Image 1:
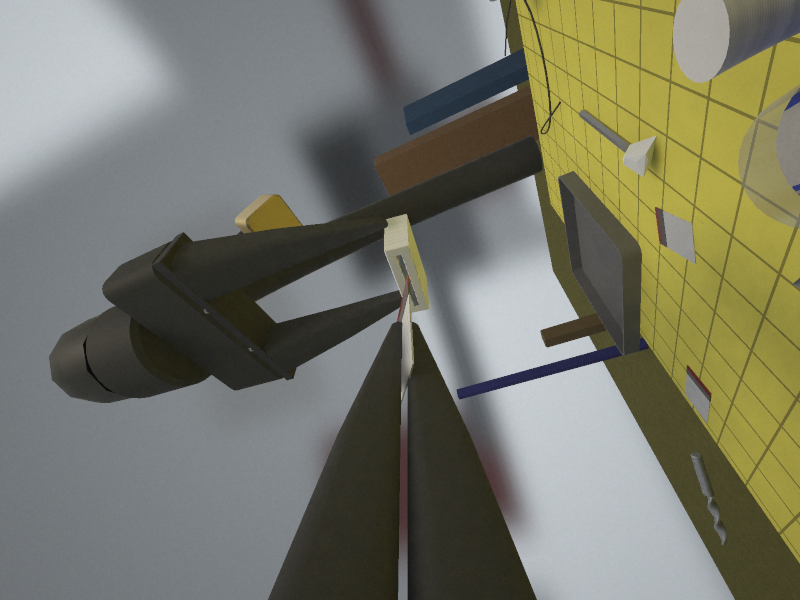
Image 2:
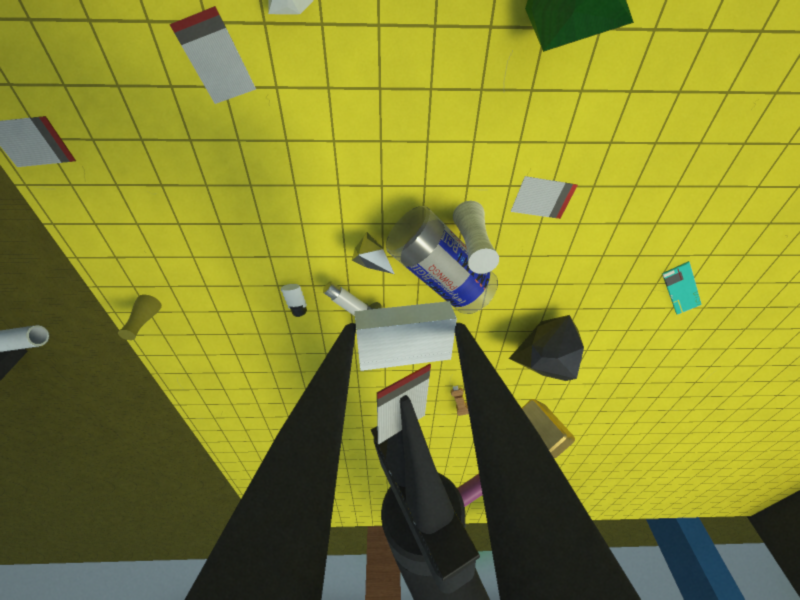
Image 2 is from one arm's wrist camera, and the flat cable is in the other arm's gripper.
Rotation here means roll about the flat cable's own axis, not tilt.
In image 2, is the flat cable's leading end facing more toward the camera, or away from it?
Toward
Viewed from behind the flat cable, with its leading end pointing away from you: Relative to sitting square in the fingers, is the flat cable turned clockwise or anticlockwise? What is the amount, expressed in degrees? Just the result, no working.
Clockwise, 8.3°
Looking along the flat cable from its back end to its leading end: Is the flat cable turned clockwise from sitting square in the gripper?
Yes
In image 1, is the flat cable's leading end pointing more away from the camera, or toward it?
Away
